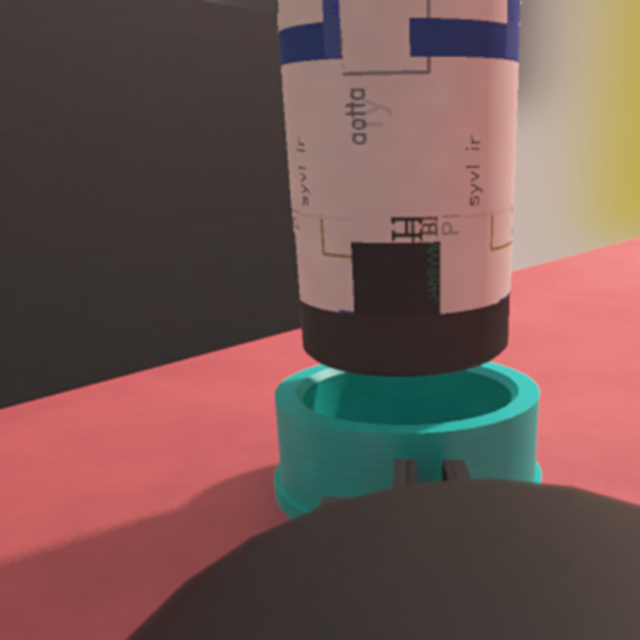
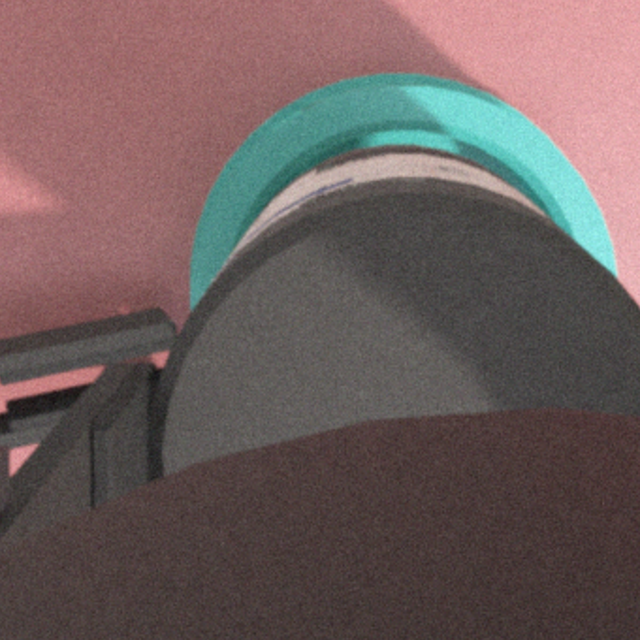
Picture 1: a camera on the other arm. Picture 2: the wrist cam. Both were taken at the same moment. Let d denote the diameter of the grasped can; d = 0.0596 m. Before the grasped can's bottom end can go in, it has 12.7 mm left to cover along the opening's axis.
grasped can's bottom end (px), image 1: [405, 347]
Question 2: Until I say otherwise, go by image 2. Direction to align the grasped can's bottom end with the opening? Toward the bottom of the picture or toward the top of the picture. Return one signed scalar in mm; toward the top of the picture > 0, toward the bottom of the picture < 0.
0
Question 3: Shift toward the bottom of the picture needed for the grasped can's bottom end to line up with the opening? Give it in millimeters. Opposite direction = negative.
0
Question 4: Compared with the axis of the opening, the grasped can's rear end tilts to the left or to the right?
left
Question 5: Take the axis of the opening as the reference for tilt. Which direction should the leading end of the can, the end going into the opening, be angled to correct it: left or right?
left
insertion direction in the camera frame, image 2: [-0.05, -0.16, 0.99]
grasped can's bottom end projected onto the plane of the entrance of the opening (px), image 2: [395, 302]
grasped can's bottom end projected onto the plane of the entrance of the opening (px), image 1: [406, 388]
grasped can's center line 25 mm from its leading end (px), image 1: [404, 260]
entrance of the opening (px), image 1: [407, 387]
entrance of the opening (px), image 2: [405, 302]
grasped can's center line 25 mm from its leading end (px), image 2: [402, 336]
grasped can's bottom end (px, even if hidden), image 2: [399, 313]
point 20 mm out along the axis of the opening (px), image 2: [412, 319]
